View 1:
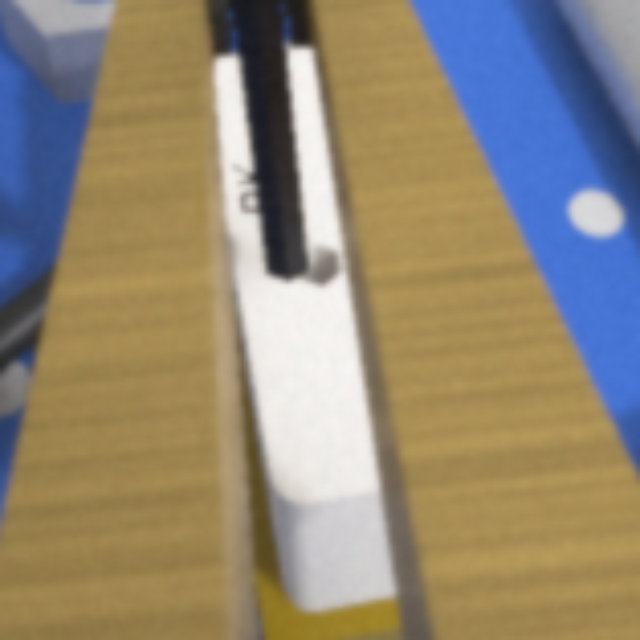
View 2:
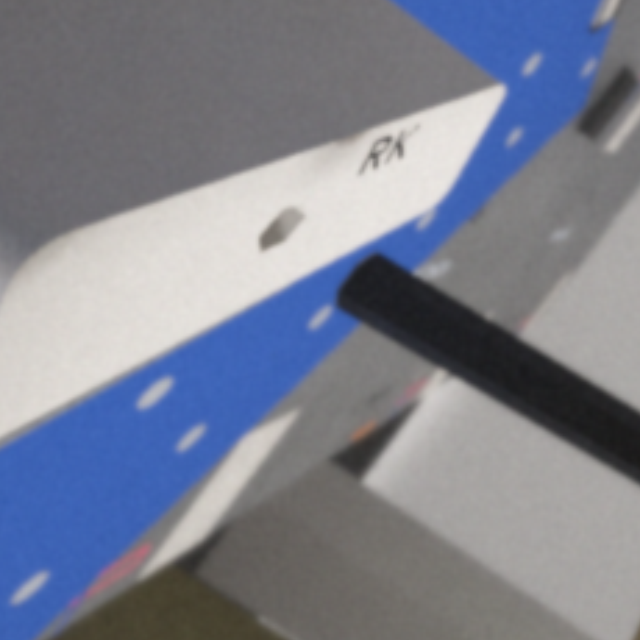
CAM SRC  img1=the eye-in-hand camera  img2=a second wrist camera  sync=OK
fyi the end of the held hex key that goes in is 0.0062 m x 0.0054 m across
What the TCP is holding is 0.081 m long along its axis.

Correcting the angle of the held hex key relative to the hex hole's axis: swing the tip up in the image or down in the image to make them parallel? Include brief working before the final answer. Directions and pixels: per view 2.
Tip at (353, 277)
30 mm back along its center line: (628, 441)
If it were straight, that would be at (616, 462)
The difference has a component of 24.4 px up in the image
At about 10.67 px/mm, that's 24.4 / 10.67 = 2.3 mm
Its rear end leans asin(2.3 / 30) = 4° that way, so its tip points down in the image
Answer: Up

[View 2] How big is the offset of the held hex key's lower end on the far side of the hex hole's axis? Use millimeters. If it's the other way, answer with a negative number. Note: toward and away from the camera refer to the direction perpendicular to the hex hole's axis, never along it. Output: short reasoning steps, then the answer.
View 2: tip at (353, 277), hex hole at (283, 226)
View 1: tip at (287, 263), hex hole at (318, 264)
Let g be the gap along the axis, d the offset away from view 2's camera, and s the offset downward in view 2
s ≈ 0.1 mm
In view 2 it looks 7.2 mm out along the axis: 0.94 g + 0.35 d = 7.2
In view 1 it looks 0.2 mm out along the axis: 0.54 g + 0.72 d - 0.44 s = 0.2
Solving: g = 10.5 mm, d = -7.5 mm
Answer: -7.5

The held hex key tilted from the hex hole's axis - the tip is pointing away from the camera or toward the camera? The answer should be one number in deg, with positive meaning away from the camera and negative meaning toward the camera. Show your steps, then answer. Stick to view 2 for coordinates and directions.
If it were straight, the held hex key would be seen about 74° from end-on
It's seen about 78° from end-on
Its rear end leans 78 - 74 = 4° away from the camera, so its tip points toward the camera
Answer: -4

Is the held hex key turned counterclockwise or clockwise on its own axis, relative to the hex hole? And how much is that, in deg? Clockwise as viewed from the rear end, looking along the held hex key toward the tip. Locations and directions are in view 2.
Clockwise, 5°
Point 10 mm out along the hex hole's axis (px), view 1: (315, 218)
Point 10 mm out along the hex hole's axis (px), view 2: (368, 286)
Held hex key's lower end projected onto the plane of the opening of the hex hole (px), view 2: (256, 209)
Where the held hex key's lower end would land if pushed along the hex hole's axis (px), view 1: (290, 311)
